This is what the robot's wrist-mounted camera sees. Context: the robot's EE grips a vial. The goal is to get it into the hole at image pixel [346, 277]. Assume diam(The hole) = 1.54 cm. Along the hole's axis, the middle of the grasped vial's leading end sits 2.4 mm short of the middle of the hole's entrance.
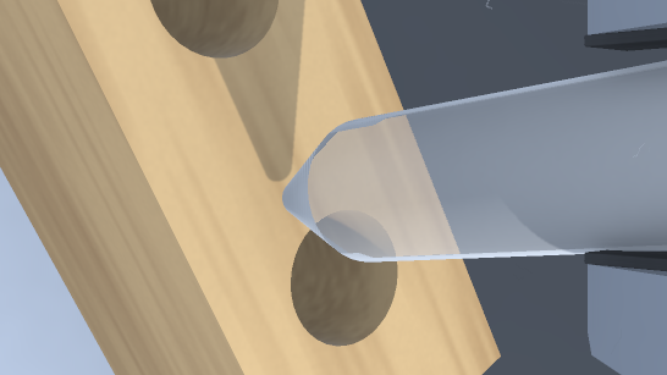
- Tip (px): (296,198)
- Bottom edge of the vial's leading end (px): (295,214)
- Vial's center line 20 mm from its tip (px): (416,184)
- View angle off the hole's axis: 40 degrees
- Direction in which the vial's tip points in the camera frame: [-0.72, 0.09, 0.69]
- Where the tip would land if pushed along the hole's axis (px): (282,197)
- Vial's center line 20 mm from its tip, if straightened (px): (426,204)
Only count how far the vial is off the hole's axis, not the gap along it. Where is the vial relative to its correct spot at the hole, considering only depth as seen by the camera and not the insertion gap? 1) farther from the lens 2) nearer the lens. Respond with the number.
2
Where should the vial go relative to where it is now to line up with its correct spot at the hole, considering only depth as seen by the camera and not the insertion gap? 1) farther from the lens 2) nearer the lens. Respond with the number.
1
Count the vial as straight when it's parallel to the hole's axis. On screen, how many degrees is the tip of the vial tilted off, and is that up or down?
5°, down
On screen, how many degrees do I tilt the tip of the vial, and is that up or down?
5°, up
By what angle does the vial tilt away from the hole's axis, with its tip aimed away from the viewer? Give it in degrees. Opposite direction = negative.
4
